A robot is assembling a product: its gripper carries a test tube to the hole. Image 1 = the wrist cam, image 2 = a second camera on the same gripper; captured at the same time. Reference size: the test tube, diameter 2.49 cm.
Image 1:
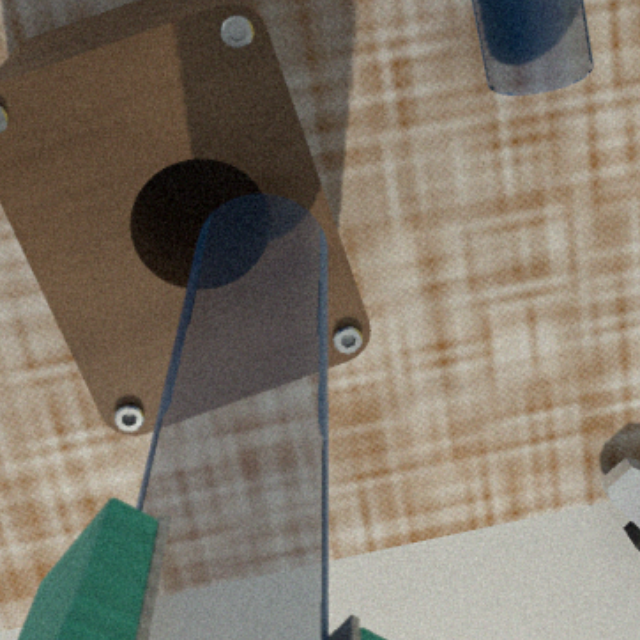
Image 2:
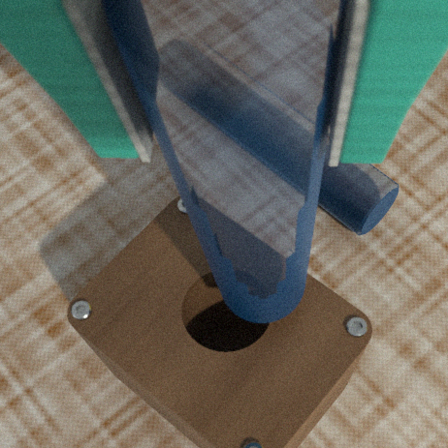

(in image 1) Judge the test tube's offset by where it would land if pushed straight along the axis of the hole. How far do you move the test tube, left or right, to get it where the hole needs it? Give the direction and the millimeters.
11.4 mm left
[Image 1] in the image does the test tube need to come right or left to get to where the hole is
left
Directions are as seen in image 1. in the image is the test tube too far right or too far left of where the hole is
too far right
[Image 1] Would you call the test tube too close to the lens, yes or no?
No
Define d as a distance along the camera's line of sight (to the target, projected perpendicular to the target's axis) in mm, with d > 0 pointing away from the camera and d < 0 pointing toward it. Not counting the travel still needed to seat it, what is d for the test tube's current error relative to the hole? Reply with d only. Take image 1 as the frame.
2.8
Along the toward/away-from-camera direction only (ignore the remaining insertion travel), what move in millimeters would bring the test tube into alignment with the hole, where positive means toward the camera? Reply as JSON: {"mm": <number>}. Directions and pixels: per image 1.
{"mm": 2.8}
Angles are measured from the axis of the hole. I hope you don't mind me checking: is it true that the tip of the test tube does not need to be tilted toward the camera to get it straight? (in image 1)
Yes
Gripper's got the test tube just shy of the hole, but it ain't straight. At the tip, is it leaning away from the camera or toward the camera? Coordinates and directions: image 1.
Toward
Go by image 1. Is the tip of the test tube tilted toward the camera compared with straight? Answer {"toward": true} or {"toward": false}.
{"toward": true}
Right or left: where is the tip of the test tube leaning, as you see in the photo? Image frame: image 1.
right
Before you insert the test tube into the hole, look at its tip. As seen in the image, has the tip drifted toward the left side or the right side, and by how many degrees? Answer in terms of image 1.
The right side, 8 degrees
